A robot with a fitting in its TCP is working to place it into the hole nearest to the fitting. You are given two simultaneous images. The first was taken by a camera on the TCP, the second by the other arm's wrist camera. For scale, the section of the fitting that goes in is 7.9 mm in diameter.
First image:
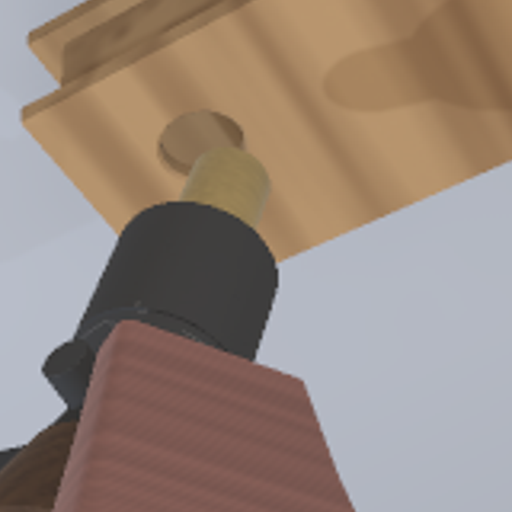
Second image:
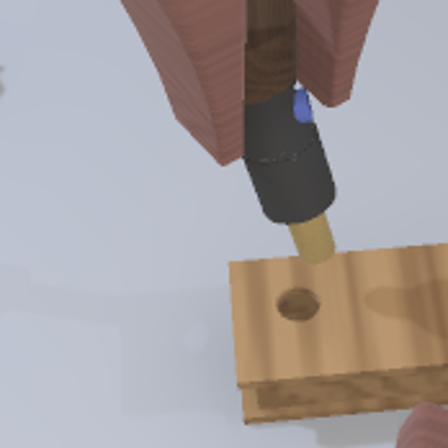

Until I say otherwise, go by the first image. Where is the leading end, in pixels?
x=231, y=178
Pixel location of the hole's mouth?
x=203, y=148
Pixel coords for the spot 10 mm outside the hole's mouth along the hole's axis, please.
x=206, y=211
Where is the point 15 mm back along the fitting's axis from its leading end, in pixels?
x=192, y=277
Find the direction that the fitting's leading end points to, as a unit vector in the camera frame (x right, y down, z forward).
[0.28, -0.67, 0.69]
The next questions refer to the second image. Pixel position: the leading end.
x=317, y=252
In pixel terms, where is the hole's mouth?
x=298, y=303
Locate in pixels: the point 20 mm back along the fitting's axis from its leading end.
x=290, y=173
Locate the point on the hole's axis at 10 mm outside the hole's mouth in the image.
x=296, y=273
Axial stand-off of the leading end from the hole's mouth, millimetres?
12 mm
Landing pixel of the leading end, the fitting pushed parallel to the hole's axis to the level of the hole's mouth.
x=319, y=288
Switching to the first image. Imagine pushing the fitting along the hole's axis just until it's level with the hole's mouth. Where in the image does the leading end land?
x=225, y=104
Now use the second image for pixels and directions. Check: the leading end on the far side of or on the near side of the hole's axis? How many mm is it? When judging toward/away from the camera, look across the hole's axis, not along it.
4 mm to the far side
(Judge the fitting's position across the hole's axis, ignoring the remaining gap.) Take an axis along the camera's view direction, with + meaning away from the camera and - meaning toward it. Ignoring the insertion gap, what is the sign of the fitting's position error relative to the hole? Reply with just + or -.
+
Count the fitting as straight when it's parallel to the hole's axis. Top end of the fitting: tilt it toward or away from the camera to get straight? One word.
toward
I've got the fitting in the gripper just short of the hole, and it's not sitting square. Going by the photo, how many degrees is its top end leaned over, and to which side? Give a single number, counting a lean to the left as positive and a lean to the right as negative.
13°
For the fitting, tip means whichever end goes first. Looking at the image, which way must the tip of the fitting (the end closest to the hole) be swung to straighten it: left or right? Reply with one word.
left
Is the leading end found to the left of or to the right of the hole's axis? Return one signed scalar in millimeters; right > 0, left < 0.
5
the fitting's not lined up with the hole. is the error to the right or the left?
to the right
